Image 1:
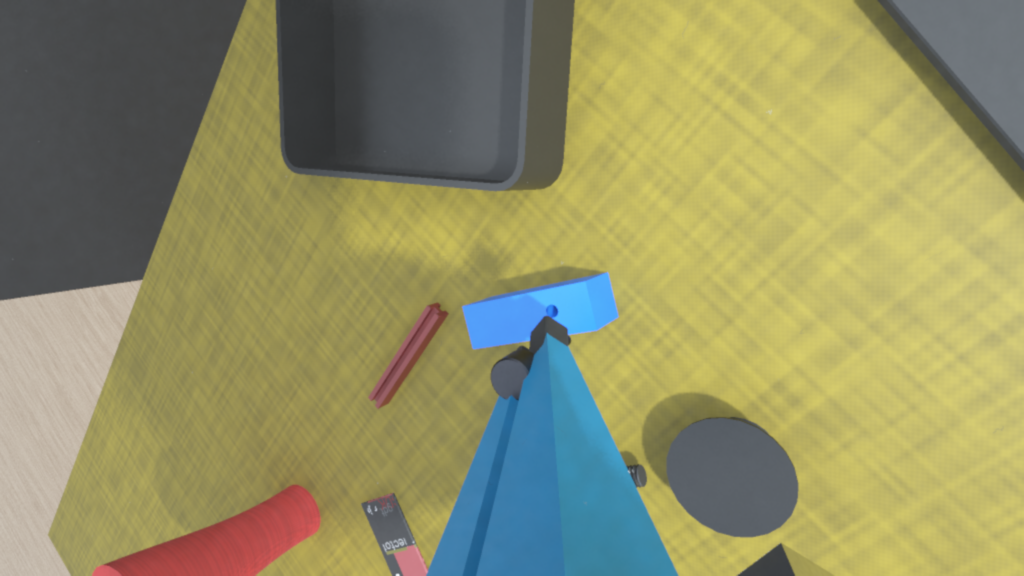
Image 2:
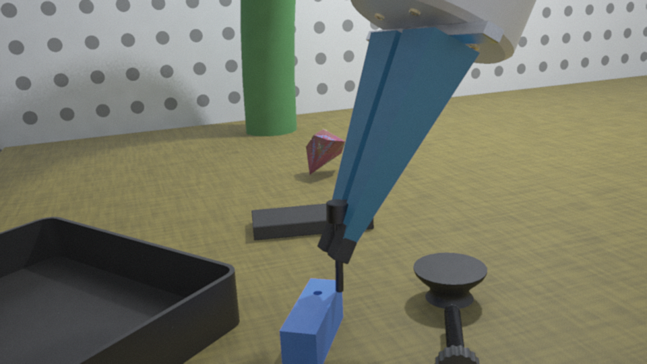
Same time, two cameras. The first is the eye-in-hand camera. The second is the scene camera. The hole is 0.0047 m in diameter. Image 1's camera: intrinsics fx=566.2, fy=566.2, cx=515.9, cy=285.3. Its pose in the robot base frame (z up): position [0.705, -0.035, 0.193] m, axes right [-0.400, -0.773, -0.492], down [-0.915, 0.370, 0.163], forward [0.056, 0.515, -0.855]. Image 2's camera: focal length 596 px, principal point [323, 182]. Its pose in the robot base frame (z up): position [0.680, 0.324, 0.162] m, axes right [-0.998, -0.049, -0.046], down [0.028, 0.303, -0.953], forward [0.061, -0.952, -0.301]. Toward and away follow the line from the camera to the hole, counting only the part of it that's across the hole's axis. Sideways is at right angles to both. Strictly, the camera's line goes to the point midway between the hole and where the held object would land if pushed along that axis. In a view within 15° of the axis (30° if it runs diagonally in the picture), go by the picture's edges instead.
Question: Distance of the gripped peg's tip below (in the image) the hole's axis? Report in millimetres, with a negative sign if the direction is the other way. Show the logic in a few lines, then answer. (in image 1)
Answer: Tip at [565, 339], hole at [552, 311]
Gap along the axis ≈ 0.3 mm
Pushed straight in, it lands at [566, 339]
Its miss has a component of 31.7 px toward the bottom of the picture
Scale that way ≈ 2.92 px/mm
Offset = 31.7 / 2.92 = 10.9 mm
So: 10.9
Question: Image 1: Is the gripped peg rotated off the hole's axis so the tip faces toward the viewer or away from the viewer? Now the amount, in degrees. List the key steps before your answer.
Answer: Tip at [565, 339]
30 mm back along its center line: [532, 363]
If it were straight, that would be at [523, 364]
The difference has a component of 7.5 px toward the viewer
At about 2.83 px/mm, that's 7.5 / 2.83 = 2.7 mm
Its back end leans asin(2.7 / 30) = 5° that way, so its tip points away from the viewer
So: away, 5°
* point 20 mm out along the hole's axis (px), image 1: [524, 323]
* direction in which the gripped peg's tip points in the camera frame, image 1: [0.41, -0.15, 0.90]
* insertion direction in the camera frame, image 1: [0.49, -0.16, 0.86]
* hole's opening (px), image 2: [317, 292]
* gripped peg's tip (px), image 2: [339, 291]
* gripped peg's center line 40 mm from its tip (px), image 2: [338, 213]
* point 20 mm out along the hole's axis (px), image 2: [315, 256]
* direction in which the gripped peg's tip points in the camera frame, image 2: [0.02, 0.98, 0.22]
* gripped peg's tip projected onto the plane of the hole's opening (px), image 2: [339, 291]
